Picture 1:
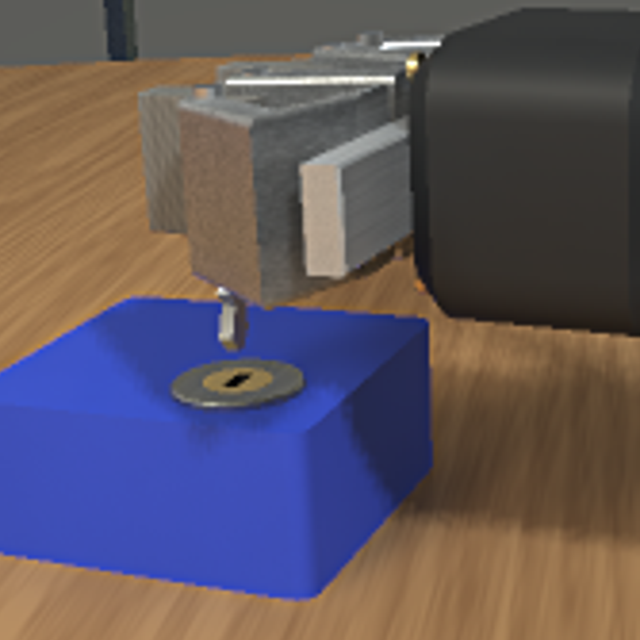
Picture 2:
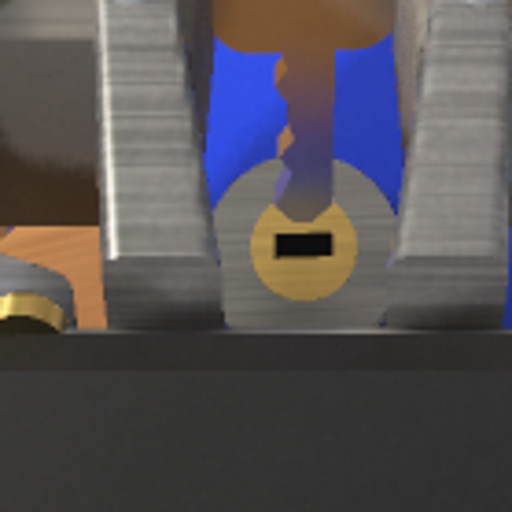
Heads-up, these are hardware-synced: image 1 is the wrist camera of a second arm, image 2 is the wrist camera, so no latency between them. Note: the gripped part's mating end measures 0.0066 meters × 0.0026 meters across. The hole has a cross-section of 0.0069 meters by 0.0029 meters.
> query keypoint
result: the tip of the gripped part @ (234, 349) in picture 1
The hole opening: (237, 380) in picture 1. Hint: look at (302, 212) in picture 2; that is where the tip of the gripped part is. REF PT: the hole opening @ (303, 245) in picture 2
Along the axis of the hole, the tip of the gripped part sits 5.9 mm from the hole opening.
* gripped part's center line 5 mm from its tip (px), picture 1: (233, 322)
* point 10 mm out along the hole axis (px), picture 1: (233, 326)
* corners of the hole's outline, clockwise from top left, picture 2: (274, 234), (332, 232), (334, 256), (275, 259)
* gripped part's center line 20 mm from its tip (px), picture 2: (303, 89)
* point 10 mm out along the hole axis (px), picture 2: (304, 188)
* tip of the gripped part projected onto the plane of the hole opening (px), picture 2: (302, 245)
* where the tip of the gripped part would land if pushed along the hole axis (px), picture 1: (237, 380)
